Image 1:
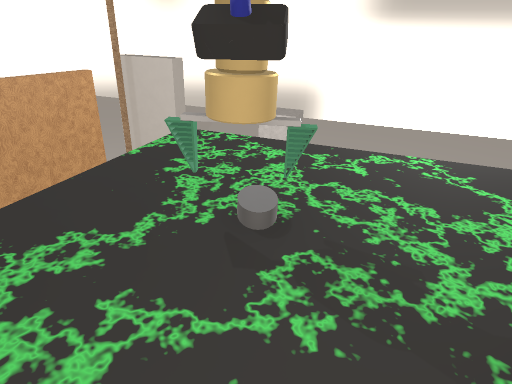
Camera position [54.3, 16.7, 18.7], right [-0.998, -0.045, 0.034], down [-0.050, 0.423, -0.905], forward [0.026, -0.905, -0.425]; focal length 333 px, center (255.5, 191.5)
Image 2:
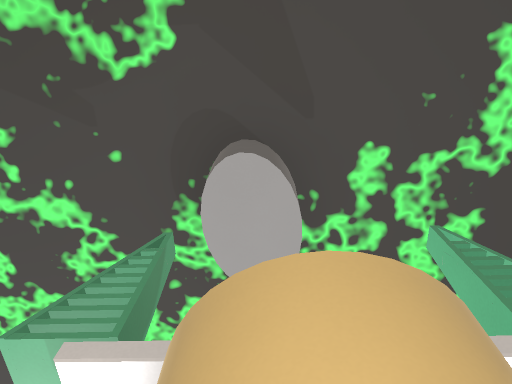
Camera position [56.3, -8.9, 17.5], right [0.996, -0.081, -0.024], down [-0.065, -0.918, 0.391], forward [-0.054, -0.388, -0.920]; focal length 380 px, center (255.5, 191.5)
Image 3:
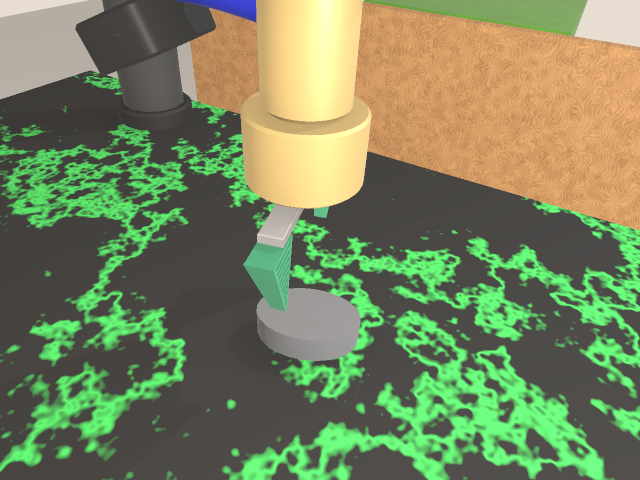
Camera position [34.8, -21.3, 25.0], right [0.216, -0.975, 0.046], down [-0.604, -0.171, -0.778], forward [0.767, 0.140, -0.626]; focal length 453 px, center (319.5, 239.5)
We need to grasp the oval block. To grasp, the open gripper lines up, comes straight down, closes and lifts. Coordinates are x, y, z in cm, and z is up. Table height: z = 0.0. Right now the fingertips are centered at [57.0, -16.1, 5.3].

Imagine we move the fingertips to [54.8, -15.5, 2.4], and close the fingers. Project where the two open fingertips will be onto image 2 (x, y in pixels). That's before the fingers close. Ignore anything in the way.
[137, 199] and [350, 193]

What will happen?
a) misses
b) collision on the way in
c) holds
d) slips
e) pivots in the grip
a
